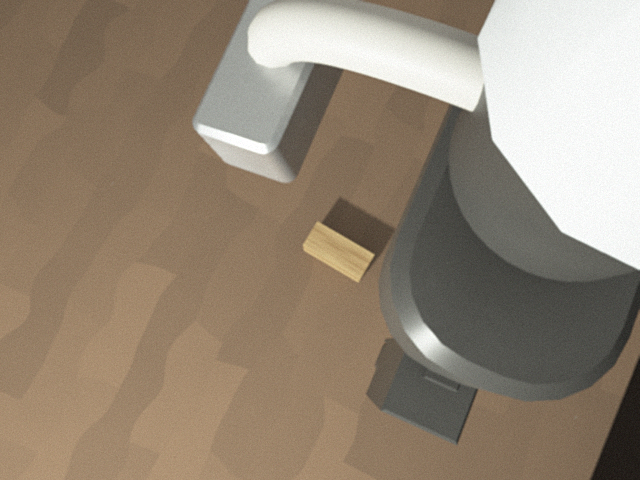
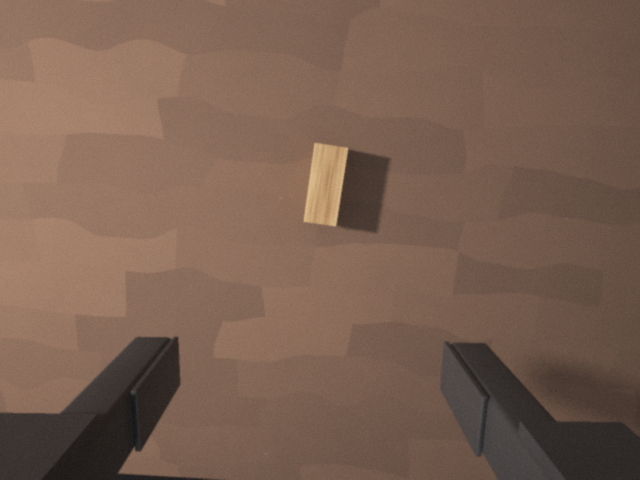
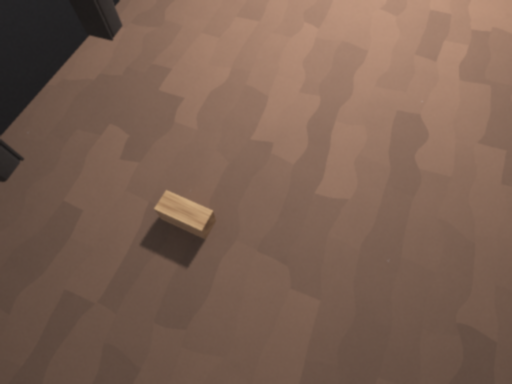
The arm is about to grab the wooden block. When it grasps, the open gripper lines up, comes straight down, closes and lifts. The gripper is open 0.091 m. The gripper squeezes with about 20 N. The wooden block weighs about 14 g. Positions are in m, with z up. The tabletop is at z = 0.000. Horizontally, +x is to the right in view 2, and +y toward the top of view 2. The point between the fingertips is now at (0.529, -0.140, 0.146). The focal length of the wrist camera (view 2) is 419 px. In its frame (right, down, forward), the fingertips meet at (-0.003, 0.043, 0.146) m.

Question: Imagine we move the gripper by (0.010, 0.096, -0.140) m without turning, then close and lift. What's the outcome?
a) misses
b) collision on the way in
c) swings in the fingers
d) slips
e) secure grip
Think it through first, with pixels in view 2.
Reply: Open fingertips: (256, 113) and (400, 117)
Their height above the table: 0.007 m
Way in: clear.
Between the pads: nothing. They close 0.009 m to the side of it.
Answer: a
